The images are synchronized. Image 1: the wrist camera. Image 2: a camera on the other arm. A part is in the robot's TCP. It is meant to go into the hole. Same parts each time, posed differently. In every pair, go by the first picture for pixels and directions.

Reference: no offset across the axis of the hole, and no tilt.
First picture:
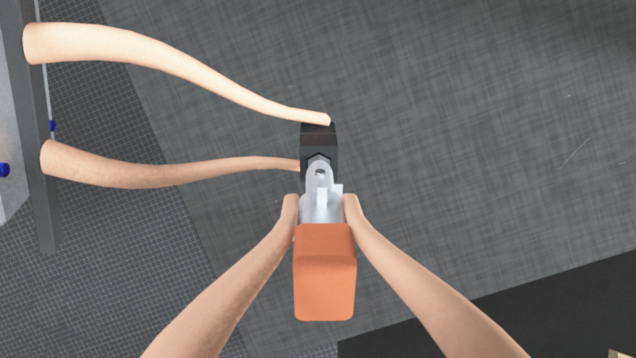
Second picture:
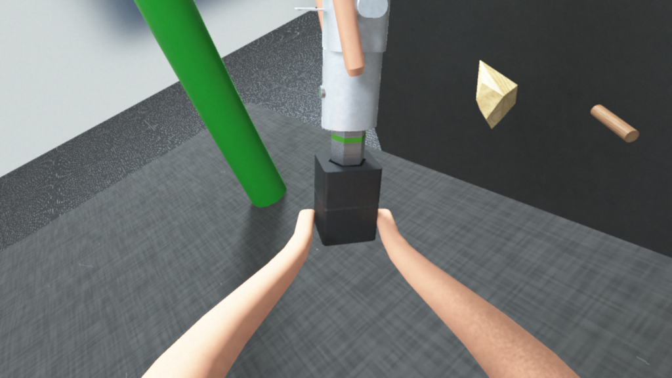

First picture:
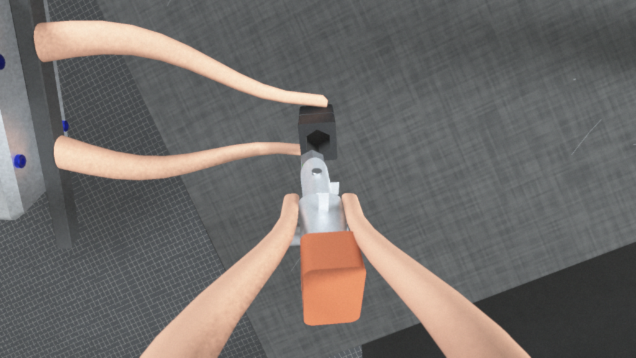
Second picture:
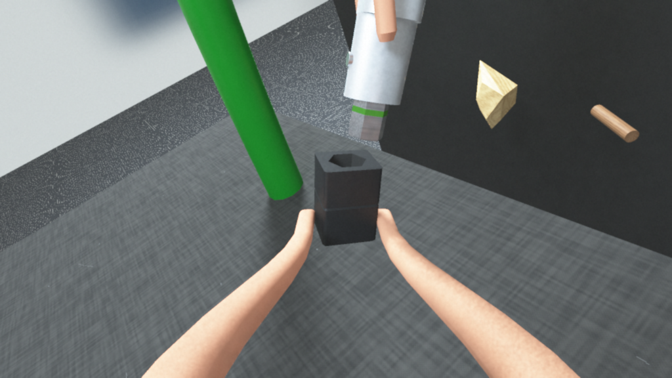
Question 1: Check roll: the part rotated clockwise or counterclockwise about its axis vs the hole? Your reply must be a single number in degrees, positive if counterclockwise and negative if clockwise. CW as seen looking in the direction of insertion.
-4.4

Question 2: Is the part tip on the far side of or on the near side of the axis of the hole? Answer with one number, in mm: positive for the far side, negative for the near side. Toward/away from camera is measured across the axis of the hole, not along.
3.9

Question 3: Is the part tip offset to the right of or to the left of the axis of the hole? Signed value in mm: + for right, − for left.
-2.6

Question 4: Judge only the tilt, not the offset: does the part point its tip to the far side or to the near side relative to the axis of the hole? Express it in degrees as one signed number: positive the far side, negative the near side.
-8.2
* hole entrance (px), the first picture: (318, 142)
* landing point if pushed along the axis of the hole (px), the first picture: (311, 151)

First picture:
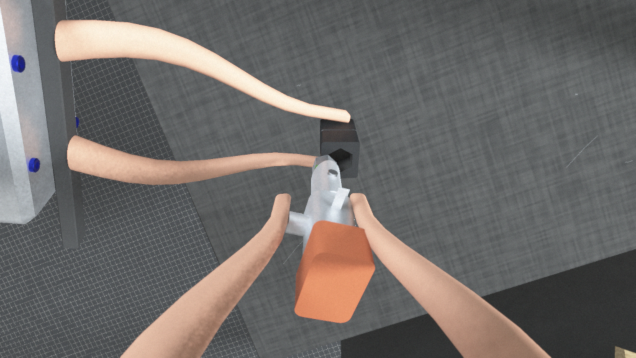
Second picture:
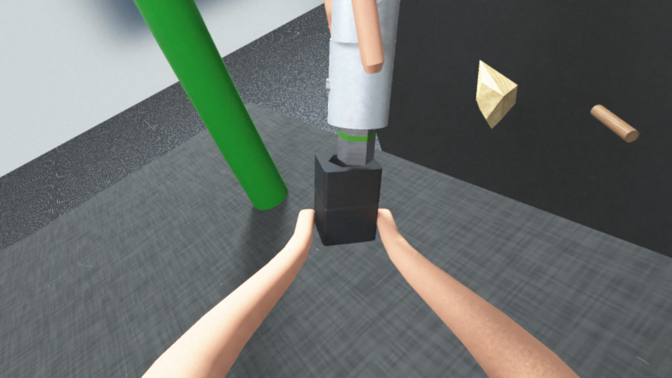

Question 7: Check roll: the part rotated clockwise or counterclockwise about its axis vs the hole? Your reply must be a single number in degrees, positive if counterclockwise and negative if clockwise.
-15.3

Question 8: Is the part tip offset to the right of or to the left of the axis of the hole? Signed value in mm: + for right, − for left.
-6.3

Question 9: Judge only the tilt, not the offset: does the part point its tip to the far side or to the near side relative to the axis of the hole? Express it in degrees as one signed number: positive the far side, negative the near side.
0.0
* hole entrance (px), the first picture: (340, 160)
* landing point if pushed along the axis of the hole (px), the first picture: (324, 161)

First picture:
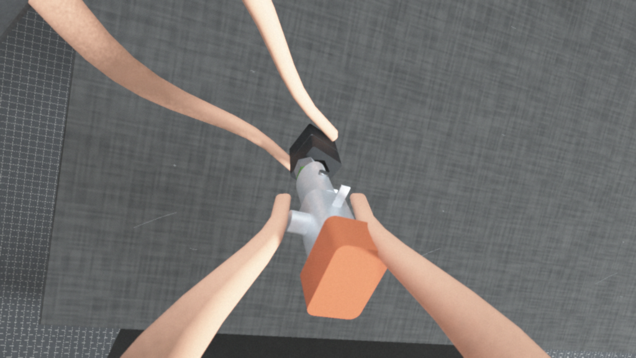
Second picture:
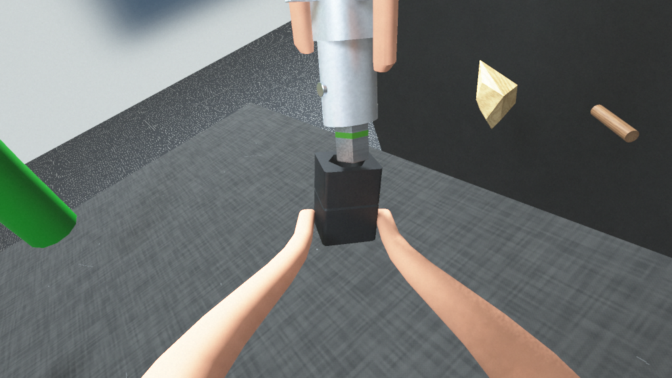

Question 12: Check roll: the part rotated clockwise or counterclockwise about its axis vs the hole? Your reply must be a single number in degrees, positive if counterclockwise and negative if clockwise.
15.7

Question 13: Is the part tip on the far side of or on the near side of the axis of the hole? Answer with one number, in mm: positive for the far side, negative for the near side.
-3.7

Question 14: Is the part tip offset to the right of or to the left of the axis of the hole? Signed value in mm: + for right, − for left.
-3.7

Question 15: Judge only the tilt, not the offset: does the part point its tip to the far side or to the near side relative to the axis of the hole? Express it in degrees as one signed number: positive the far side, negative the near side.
0.4
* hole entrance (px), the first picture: (316, 170)
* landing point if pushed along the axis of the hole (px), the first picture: (305, 163)

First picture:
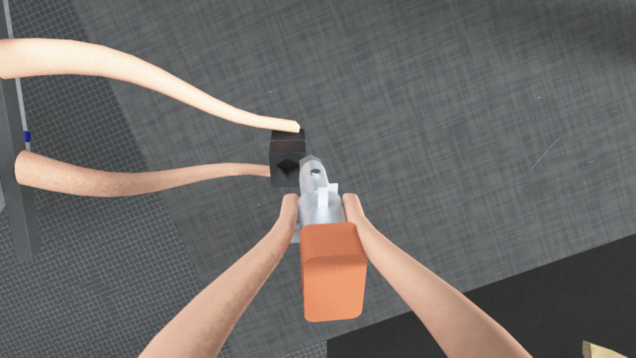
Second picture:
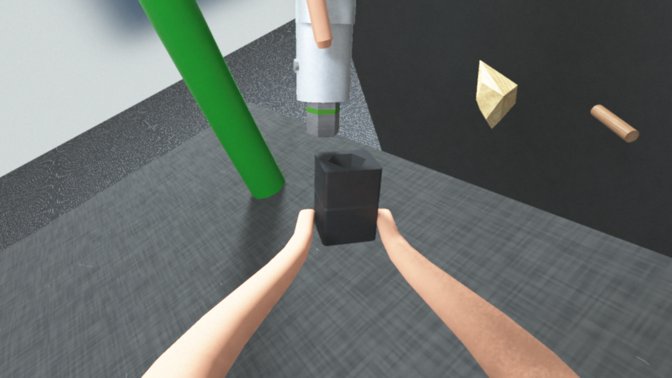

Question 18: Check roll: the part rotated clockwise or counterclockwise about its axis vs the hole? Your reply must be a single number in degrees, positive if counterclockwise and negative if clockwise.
0.0

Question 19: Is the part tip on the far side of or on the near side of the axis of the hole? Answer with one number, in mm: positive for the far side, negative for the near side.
-5.3

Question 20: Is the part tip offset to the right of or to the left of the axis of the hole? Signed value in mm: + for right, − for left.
8.8

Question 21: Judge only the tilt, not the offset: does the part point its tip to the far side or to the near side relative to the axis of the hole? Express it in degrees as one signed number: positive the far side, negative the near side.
-0.4
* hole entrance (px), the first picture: (288, 170)
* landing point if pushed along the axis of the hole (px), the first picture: (309, 158)

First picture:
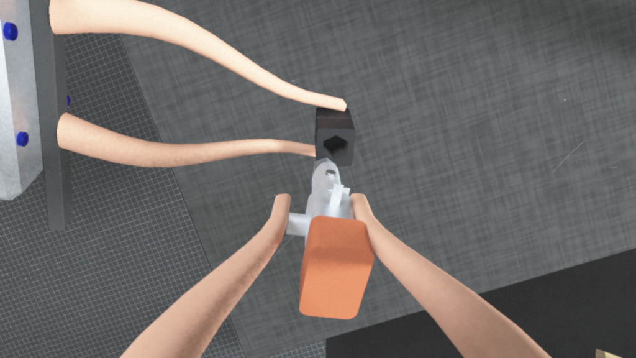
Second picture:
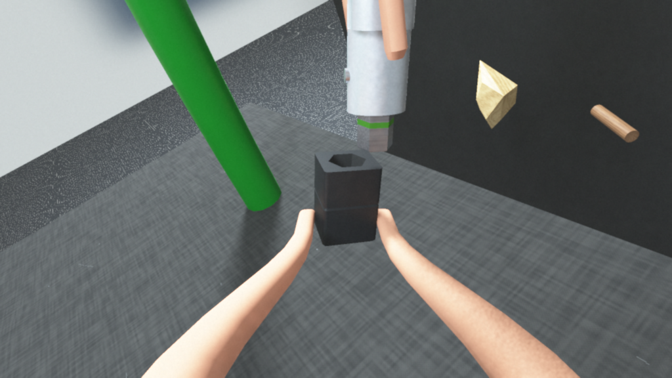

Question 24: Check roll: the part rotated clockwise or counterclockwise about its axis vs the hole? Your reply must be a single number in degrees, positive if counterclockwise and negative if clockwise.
-7.0

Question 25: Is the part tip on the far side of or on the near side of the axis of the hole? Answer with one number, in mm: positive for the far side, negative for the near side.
5.4

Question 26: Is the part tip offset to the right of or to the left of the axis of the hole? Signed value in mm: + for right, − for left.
-5.2

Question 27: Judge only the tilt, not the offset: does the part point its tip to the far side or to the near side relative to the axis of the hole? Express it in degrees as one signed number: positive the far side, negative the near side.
2.7
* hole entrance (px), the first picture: (335, 147)
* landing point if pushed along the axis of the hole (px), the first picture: (323, 161)
